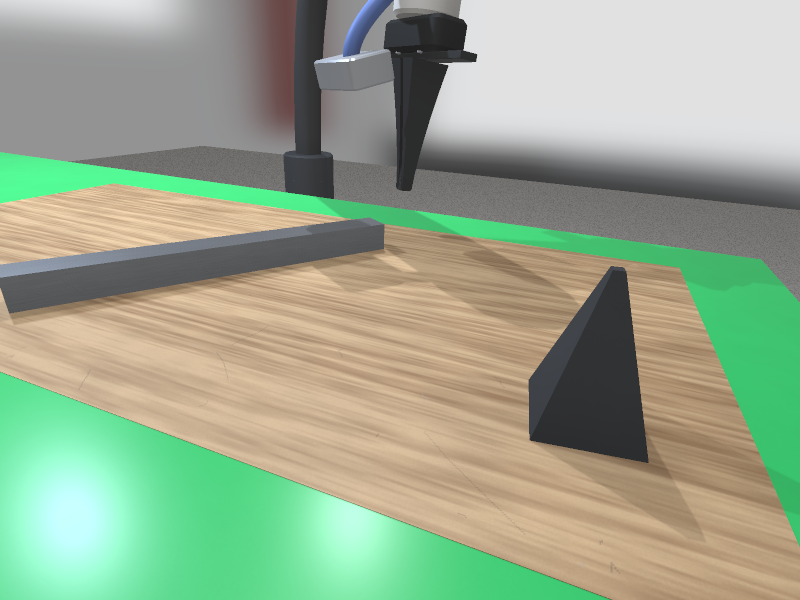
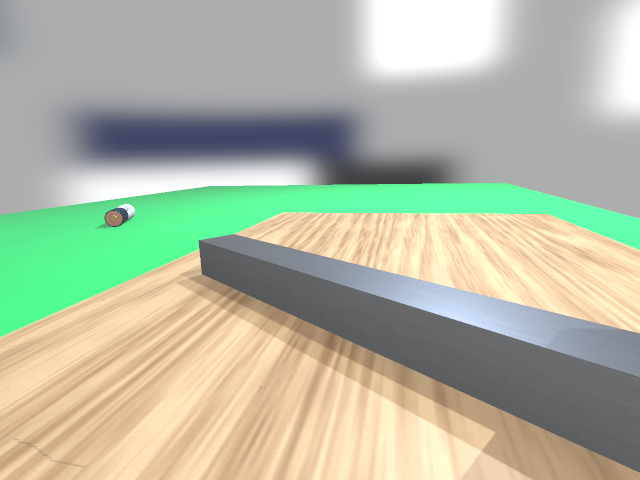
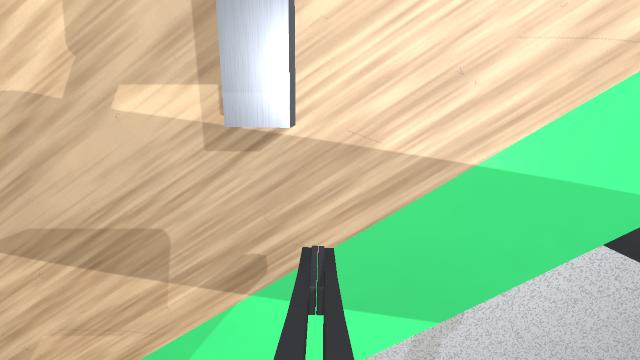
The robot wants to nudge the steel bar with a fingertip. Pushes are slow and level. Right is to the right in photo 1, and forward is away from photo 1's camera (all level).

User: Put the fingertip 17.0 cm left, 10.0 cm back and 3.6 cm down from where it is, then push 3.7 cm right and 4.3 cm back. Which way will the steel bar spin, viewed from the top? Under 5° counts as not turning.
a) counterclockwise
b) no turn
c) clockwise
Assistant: a
